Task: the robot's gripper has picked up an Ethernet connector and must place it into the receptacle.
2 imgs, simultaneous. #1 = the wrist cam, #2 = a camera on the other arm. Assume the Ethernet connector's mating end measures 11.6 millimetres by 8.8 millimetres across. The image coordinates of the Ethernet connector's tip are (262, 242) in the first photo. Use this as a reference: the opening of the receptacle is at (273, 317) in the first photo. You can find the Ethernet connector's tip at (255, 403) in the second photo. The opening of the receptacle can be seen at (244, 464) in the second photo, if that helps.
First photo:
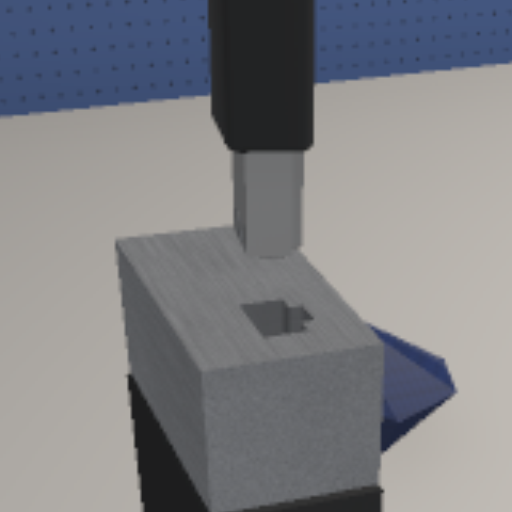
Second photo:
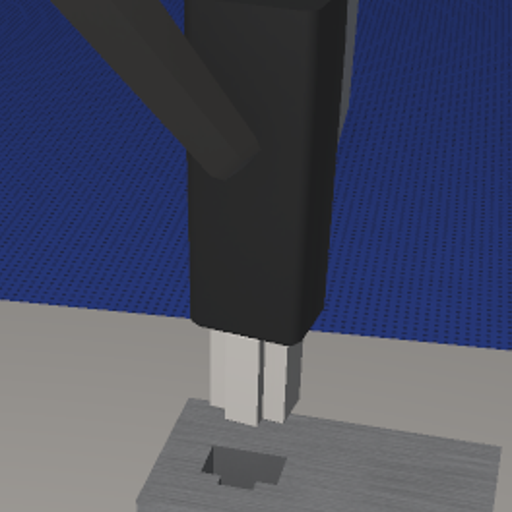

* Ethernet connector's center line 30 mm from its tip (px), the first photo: (260, 12)
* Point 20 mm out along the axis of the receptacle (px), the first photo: (269, 182)
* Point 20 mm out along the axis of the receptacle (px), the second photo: (247, 354)
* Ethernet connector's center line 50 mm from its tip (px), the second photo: (265, 50)
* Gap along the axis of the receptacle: 11.1 mm
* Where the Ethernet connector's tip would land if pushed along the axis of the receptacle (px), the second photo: (252, 462)
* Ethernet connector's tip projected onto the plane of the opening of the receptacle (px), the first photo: (264, 315)
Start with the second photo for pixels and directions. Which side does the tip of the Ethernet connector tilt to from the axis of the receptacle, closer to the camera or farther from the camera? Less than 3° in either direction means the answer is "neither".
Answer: neither
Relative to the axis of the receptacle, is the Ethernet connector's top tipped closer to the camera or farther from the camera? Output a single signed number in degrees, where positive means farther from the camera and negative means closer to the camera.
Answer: -1
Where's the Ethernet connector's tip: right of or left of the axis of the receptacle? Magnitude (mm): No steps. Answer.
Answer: Right, 1.3 mm
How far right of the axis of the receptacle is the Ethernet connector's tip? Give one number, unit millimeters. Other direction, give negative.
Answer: 1.3
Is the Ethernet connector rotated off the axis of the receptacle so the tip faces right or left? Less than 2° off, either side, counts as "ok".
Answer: ok
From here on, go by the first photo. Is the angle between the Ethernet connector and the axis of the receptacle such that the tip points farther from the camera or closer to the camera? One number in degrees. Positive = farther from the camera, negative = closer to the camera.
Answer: 0
